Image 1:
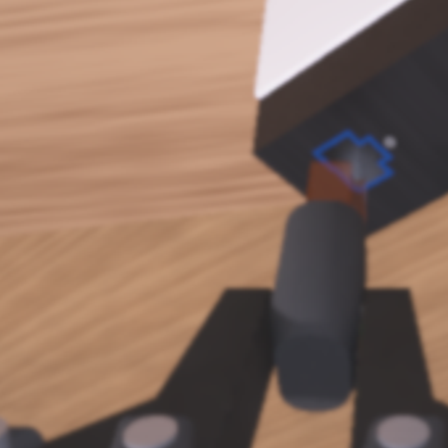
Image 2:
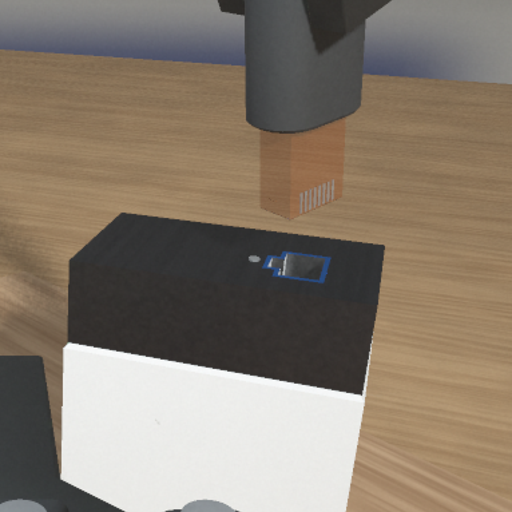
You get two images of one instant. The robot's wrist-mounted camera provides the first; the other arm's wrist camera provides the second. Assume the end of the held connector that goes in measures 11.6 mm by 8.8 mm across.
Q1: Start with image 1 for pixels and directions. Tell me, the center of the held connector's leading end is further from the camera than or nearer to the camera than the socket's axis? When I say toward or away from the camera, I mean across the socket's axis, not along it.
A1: Nearer
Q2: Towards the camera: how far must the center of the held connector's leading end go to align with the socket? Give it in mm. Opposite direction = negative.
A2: -5.8
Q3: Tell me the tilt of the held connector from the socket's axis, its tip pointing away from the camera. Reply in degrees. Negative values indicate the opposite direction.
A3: 10
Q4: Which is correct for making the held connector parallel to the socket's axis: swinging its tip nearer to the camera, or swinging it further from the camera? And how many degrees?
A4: 10° nearer
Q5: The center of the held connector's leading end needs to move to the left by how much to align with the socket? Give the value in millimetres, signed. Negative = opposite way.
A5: -3.5
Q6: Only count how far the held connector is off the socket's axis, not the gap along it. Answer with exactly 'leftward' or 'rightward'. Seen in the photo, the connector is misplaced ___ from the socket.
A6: leftward
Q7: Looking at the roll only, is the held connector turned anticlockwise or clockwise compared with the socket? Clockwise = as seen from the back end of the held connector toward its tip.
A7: Clockwise
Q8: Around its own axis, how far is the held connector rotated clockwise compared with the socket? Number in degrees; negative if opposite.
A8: 37
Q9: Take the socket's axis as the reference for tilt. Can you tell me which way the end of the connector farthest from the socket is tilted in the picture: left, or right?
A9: Left
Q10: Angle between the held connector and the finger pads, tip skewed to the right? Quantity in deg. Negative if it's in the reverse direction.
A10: 0
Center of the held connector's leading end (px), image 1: [333, 191]
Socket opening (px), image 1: [353, 163]
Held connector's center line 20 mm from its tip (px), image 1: [325, 267]
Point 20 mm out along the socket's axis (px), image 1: [354, 244]
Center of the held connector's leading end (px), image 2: [301, 203]
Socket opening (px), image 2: [302, 266]
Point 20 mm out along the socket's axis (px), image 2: [317, 153]
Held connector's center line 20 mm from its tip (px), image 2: [303, 82]
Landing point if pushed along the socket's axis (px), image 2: [291, 278]
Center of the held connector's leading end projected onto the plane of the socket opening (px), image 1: [334, 139]
